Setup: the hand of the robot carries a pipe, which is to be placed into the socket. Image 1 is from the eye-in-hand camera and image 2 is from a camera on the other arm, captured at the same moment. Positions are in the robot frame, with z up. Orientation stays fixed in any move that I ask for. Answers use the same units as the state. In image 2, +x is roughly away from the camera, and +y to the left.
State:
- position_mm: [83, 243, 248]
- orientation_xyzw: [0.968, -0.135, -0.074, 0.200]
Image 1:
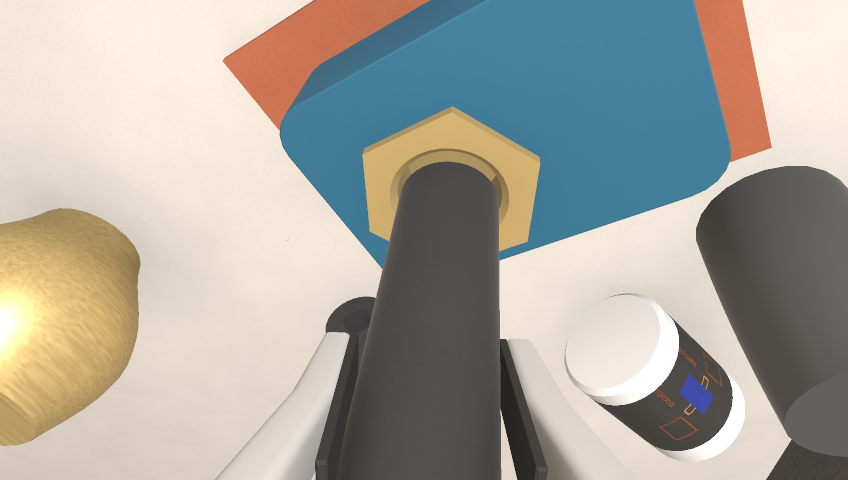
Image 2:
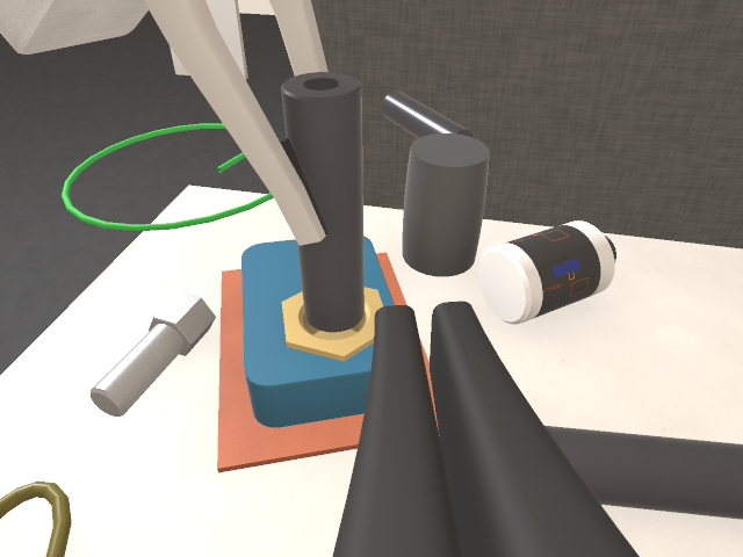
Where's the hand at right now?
[83, 243, 248]
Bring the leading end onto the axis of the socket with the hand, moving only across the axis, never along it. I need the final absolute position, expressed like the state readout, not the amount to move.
[83, 243, 248]
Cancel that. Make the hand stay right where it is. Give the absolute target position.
[83, 243, 248]
